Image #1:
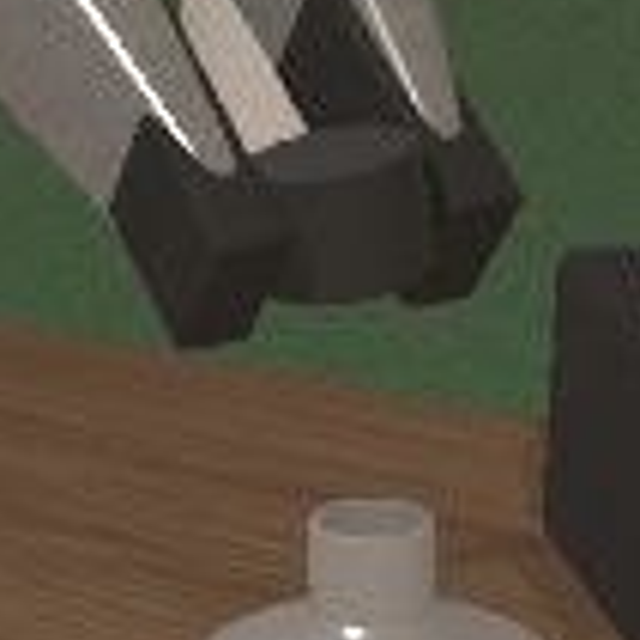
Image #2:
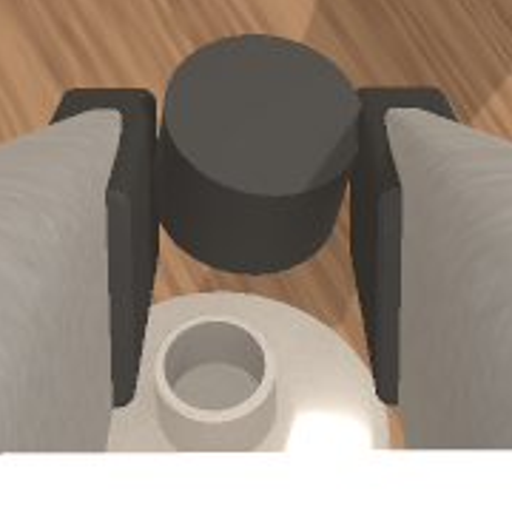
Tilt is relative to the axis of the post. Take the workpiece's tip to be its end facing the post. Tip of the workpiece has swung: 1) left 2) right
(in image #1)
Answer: 2
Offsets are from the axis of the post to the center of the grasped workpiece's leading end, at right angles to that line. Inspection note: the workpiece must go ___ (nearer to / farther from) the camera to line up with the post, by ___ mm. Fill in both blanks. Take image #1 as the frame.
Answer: Farther from, 4.8 mm
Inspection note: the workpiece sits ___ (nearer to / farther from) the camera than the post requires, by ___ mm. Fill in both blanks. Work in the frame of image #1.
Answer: Nearer to, 4.8 mm
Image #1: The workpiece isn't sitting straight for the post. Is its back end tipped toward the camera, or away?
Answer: Toward
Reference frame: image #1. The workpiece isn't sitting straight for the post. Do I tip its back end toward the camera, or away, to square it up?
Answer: Away
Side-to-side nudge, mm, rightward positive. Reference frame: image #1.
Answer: 2.1 mm
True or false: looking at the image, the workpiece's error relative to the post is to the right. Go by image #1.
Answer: False
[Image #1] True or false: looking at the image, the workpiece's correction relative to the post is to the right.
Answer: True
